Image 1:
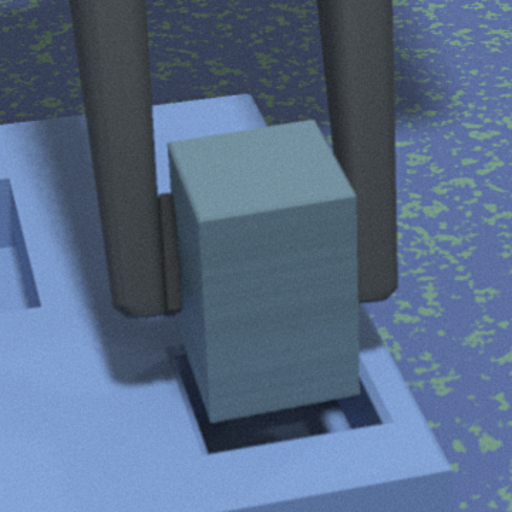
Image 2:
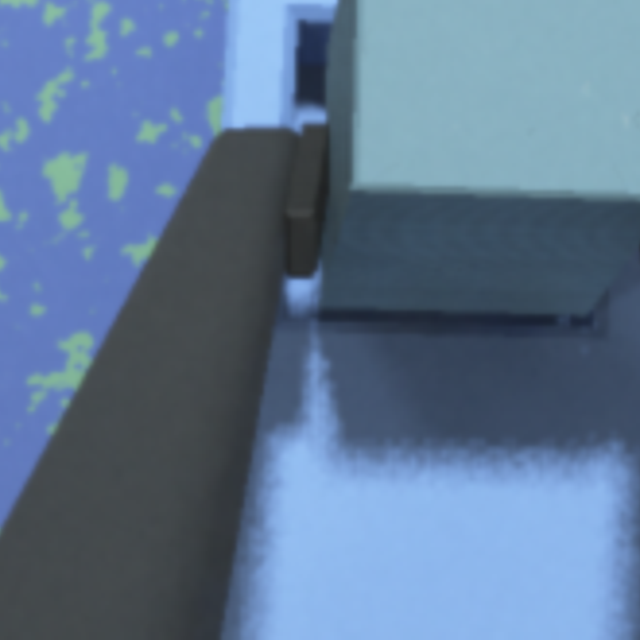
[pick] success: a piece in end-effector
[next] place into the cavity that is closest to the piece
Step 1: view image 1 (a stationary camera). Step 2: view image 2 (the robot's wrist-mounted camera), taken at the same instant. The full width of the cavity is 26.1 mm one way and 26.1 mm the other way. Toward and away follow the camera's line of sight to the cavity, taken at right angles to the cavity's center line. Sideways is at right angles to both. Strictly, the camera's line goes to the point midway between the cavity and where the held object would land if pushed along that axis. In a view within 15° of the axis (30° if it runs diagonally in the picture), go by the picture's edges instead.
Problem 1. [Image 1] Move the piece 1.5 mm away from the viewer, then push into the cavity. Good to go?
No. That move goes the wrong way. Swing the piece's rear end 2.5° away from the viewer, pivoting on its tip. Shift the piece 1.5 mm toward the viewer. Then guide it straight in.
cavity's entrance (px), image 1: [275, 383]
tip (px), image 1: [267, 365]
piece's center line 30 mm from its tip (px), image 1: [260, 194]
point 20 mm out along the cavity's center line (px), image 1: [272, 268]
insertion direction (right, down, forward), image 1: [0.00, 0.91, 0.41]
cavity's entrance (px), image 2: [442, 166]
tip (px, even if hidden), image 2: [453, 180]
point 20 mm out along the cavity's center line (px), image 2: [466, 101]
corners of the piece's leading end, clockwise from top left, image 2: [331, 54], [574, 65], [580, 311], [323, 303]
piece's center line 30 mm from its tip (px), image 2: [503, 62]
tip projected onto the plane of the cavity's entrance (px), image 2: [451, 186]
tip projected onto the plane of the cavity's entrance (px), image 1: [268, 377]
